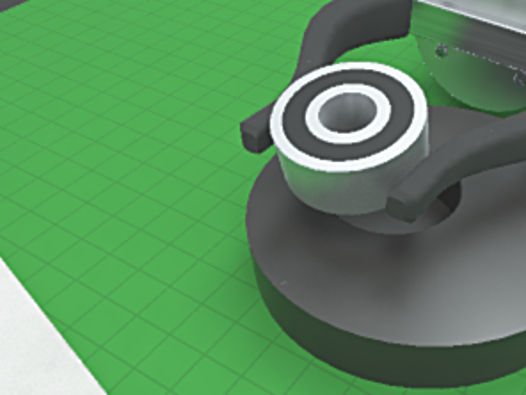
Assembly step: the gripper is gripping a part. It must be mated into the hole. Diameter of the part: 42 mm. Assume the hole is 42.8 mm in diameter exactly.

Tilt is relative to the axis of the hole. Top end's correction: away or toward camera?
away
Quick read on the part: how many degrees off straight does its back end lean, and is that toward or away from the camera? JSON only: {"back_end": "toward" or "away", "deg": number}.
{"back_end": "toward", "deg": 9}
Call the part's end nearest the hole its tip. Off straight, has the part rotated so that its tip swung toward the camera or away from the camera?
Away from the camera
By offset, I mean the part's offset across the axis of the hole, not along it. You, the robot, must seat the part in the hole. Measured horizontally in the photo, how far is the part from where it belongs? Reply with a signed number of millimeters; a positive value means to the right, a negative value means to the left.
-11.1 mm
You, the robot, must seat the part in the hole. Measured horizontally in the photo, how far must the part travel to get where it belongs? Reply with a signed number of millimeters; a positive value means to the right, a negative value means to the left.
+11.1 mm
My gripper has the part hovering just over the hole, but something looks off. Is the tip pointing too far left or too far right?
Too far right.
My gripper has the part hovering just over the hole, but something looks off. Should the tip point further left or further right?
Further left.
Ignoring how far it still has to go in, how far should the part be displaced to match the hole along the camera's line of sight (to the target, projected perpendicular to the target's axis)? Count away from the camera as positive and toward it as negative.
+6.4 mm
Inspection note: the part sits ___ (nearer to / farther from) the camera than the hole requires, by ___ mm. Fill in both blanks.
Nearer to, 6.4 mm
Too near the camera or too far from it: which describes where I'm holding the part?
Too near the camera.
